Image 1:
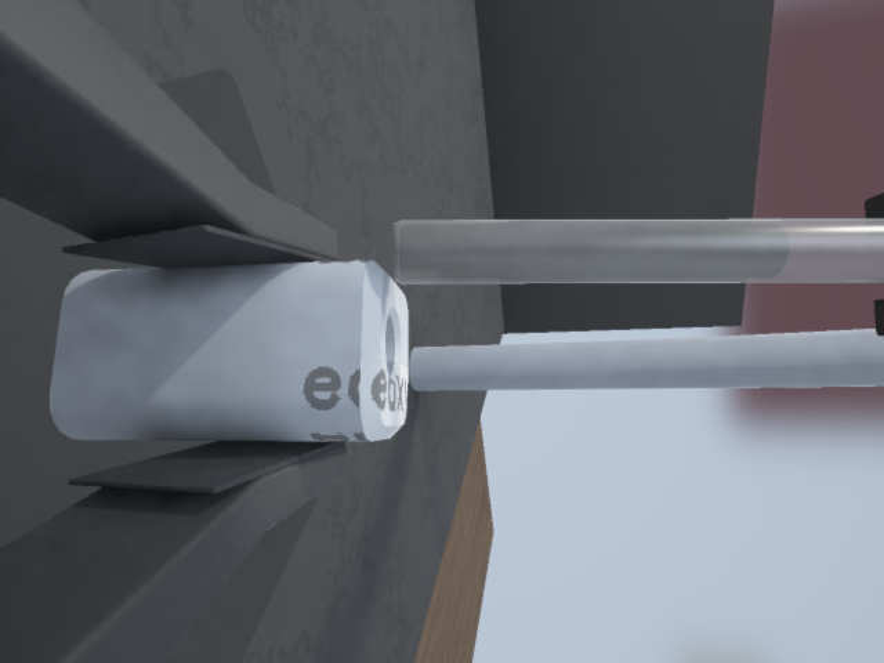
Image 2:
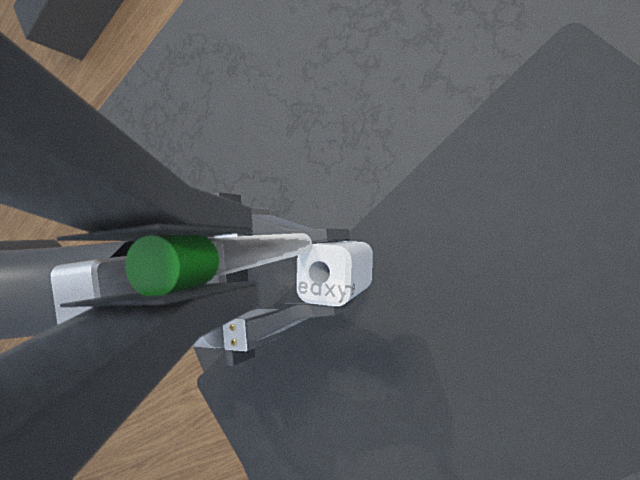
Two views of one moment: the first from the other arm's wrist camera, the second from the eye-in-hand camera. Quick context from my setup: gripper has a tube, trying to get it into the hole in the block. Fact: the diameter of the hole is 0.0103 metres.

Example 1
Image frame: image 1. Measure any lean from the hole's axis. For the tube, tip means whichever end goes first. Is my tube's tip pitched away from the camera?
No.
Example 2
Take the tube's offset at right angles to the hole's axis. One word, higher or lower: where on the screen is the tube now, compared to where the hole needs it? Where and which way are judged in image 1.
higher
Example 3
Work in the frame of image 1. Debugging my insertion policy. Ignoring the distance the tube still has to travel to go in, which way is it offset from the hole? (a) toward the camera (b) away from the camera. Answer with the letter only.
a
